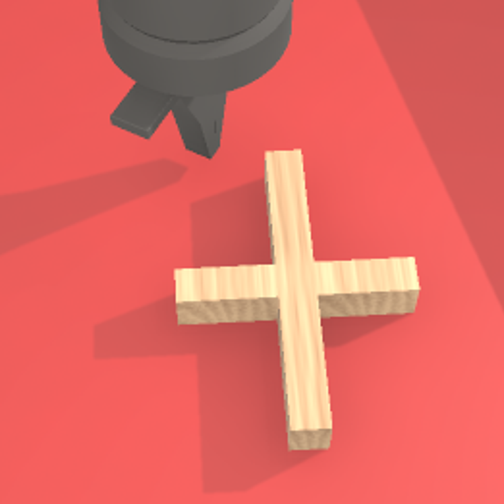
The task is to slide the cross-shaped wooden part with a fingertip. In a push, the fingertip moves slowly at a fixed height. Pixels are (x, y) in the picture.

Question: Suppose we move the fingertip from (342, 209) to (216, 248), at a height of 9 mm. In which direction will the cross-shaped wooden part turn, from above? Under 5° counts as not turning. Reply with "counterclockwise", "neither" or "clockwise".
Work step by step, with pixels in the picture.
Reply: In the picture, it goes mostly left.
The center of mass is at (295, 291).
The push's line passes above the center of mass.
Pushing left, above the center of mass, turns it counterclockwise.
Answer: counterclockwise
